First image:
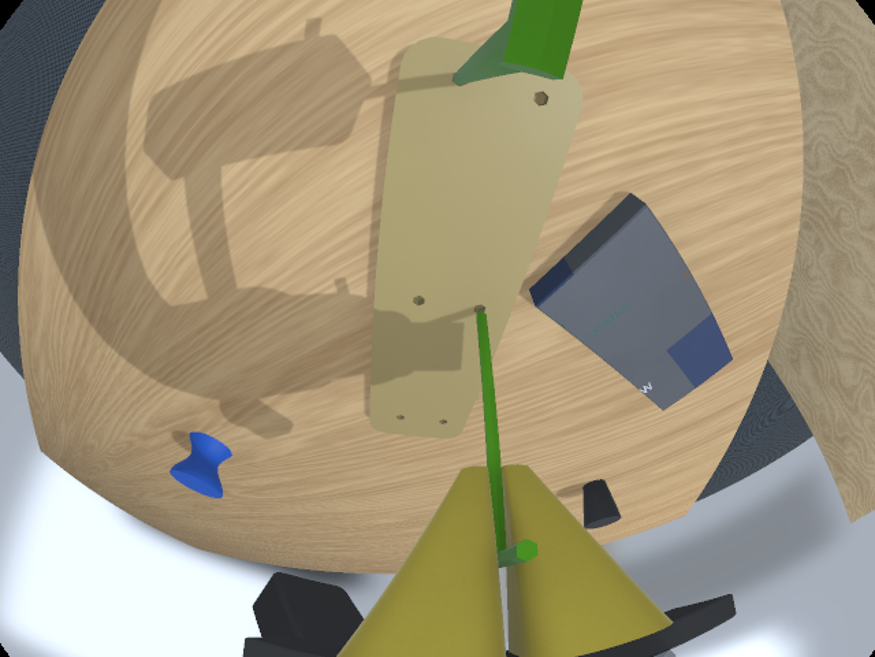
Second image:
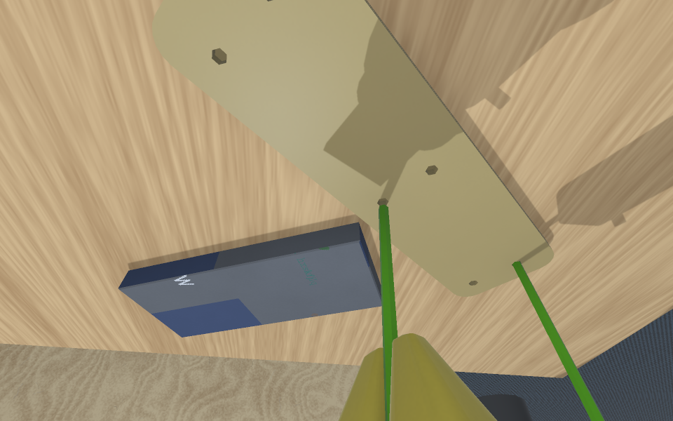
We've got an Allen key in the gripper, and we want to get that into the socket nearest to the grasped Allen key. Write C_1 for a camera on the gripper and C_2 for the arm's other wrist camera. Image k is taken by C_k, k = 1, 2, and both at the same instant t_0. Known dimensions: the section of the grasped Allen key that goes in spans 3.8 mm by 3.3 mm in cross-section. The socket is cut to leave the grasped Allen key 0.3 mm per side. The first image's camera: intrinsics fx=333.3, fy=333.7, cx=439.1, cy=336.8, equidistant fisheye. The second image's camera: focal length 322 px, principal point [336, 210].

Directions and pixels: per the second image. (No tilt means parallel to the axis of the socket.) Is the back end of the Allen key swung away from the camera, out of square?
No

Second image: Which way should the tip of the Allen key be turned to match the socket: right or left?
Left
